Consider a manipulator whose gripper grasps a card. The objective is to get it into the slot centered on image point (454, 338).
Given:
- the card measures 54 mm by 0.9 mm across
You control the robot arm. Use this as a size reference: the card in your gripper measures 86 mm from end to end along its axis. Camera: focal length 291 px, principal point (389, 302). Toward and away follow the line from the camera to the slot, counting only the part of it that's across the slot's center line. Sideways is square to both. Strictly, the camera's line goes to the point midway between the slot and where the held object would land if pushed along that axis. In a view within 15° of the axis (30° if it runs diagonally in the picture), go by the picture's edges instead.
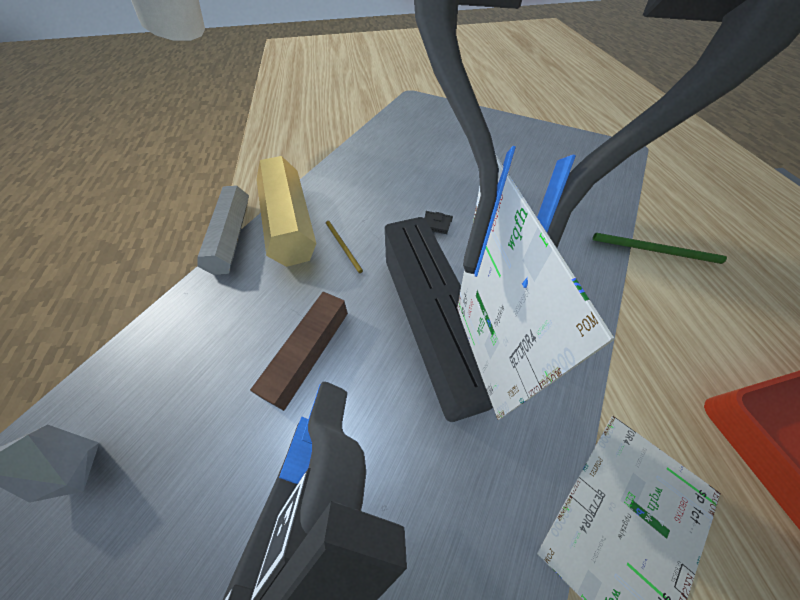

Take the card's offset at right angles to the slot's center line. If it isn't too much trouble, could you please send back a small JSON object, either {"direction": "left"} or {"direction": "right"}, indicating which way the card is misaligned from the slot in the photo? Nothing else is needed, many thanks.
{"direction": "right"}
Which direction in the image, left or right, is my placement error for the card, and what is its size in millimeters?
Right, 13.4 mm
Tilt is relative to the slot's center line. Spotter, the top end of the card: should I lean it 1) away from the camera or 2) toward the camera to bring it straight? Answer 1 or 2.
1
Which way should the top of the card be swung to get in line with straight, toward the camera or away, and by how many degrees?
Away from the camera, 5°
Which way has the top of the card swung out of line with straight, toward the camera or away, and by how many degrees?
Toward the camera, 5°
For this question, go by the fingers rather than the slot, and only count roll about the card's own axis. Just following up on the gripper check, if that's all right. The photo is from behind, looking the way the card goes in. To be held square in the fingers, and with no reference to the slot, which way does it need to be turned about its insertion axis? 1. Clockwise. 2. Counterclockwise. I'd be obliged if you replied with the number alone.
1
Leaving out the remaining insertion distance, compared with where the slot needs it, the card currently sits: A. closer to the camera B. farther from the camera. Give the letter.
A
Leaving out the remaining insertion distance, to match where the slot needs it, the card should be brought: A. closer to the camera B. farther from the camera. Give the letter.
B
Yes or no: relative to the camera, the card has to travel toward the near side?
No
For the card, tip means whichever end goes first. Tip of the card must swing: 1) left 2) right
1
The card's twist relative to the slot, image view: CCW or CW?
CW
